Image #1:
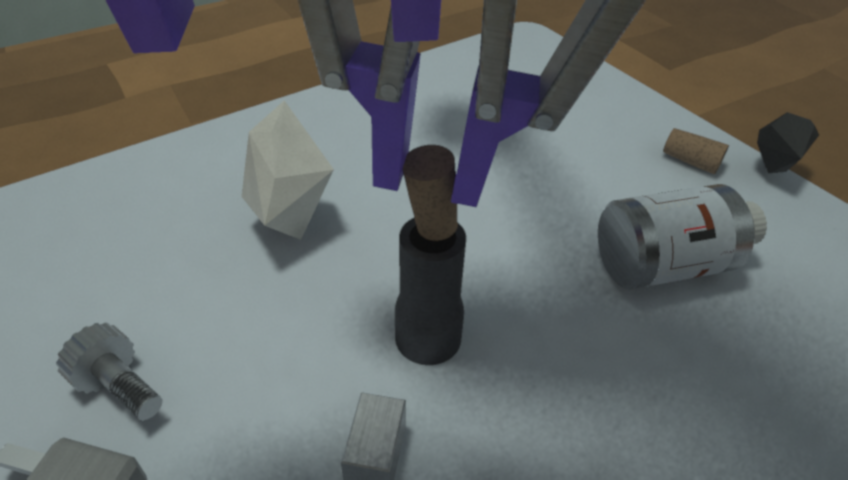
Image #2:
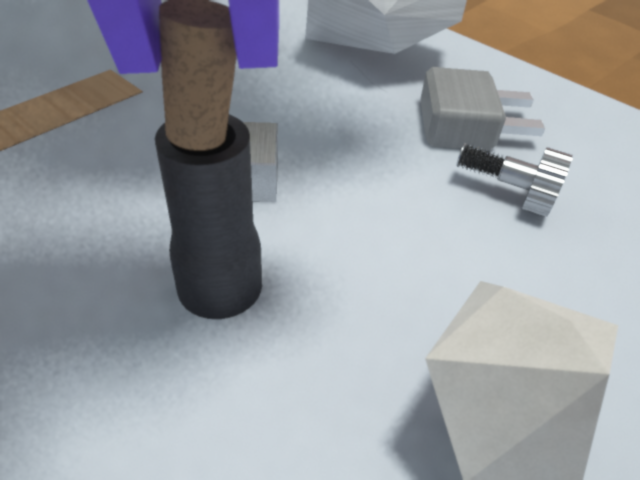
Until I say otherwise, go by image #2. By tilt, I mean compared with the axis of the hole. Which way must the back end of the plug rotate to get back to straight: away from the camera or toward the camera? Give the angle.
Toward the camera, 4°

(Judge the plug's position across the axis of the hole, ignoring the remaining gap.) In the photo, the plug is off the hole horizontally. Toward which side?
The left side

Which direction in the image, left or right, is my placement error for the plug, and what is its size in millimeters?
Left, 1.6 mm

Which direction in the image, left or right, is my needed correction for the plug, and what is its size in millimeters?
Right, 1.6 mm

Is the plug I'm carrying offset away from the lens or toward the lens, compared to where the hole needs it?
It's offset toward the lens.

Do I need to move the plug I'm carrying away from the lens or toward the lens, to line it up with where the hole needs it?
I need to move it away from the lens.

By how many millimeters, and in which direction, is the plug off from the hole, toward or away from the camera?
2.8 mm toward the camera

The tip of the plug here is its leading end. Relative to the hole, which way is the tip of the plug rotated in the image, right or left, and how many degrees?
Left, 8 degrees

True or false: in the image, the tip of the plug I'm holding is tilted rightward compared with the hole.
False
